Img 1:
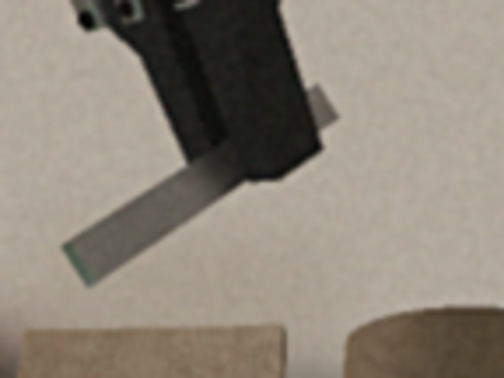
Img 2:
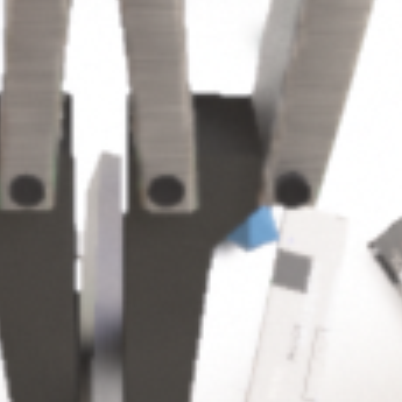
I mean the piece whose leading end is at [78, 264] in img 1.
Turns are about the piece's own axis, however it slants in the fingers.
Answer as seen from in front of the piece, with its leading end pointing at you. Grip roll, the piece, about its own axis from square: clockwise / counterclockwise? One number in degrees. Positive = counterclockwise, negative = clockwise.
18
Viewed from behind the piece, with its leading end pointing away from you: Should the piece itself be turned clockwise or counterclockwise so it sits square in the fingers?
counterclockwise
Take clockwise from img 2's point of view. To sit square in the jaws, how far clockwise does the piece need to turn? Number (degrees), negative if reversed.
-18
